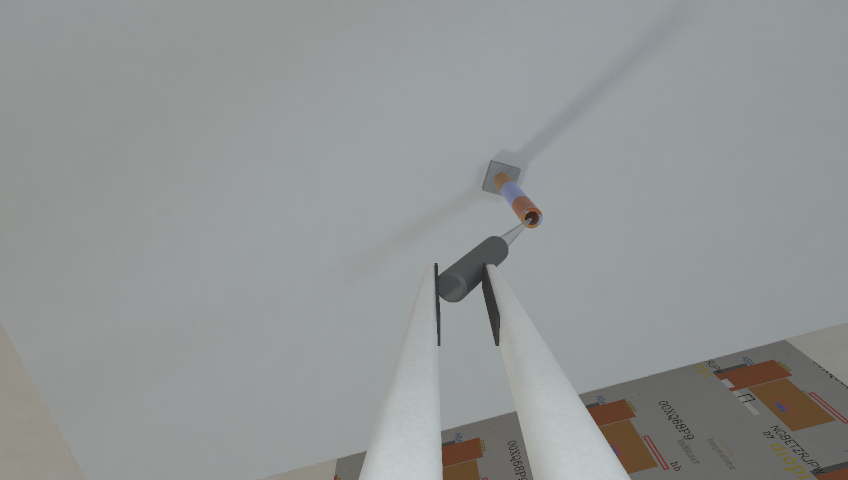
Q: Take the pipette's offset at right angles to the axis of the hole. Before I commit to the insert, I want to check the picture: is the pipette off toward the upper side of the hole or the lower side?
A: It's off toward the upper side in the picture.

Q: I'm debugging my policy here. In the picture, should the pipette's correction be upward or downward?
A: Downward

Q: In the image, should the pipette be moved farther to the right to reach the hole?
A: Yes

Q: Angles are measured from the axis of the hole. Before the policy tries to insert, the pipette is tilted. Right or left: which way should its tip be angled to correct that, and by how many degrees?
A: Left, 26 degrees

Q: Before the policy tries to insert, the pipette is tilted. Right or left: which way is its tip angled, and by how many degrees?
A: Right, 26 degrees

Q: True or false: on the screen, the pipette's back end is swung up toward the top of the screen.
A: True

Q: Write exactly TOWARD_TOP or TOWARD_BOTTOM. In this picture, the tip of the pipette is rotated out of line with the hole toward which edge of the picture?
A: TOWARD_BOTTOM
